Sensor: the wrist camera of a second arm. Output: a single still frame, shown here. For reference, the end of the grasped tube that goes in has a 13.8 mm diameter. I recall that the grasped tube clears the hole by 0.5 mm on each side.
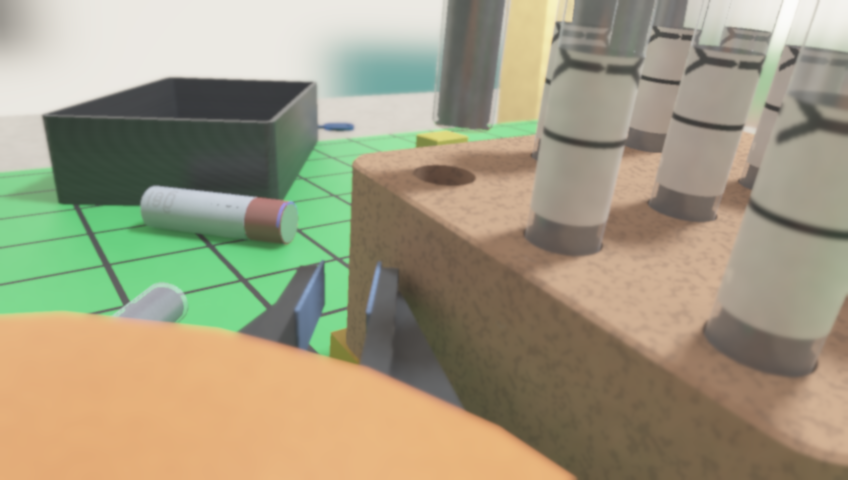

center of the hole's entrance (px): (444, 174)
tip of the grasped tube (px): (462, 125)
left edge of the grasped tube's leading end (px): (434, 123)
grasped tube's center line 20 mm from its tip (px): (473, 31)
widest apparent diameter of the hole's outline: 63 px
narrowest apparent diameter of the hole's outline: 20 px
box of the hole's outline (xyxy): [412, 164, 476, 186]
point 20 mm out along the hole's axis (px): (453, 87)
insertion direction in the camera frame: [-0.09, 0.90, 0.42]
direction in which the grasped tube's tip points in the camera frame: [-0.08, 0.90, 0.43]
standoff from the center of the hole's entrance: 12 mm
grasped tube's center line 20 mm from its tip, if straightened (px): (473, 31)
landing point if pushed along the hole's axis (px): (456, 175)
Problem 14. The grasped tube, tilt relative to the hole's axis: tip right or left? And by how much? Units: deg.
0°
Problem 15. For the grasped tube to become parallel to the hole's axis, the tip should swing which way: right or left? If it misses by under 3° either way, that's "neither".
neither
